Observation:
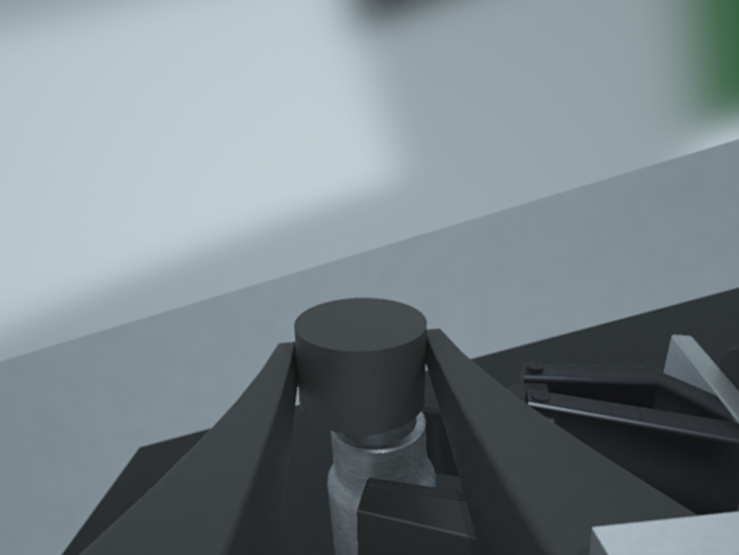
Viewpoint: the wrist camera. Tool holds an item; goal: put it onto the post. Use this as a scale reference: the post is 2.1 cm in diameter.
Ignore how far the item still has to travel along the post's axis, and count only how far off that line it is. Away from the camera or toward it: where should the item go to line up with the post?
Away from it
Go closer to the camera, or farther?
Farther.
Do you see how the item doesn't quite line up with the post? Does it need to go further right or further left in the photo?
It needs to go further right.
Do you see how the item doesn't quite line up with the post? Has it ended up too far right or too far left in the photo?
It's ended up too far left.
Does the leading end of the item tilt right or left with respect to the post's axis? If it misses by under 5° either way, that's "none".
none
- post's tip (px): (377, 420)
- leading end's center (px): (362, 397)
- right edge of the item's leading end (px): (424, 395)
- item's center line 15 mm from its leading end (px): (360, 332)
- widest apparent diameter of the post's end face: 91 px
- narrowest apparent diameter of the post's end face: 54 px
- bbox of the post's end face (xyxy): [332, 395, 423, 450]
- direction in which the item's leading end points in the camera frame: [0.01, 0.94, 0.33]
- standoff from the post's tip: 8 mm
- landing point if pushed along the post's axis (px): (364, 428)
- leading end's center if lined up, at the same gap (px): (375, 390)
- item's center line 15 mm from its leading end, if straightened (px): (357, 333)
